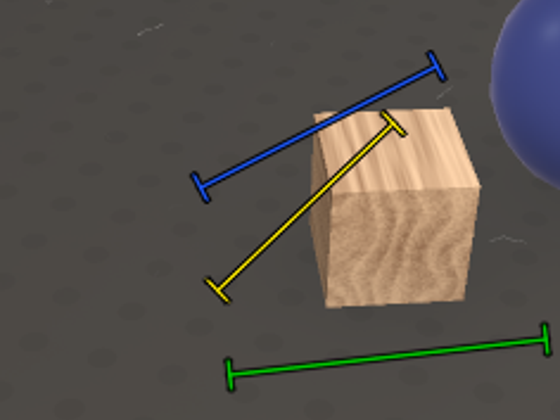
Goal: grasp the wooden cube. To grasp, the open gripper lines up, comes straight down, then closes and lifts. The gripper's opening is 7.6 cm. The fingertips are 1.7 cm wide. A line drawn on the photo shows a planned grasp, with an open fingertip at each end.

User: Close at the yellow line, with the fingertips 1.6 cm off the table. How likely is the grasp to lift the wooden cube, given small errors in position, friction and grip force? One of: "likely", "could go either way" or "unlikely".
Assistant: unlikely
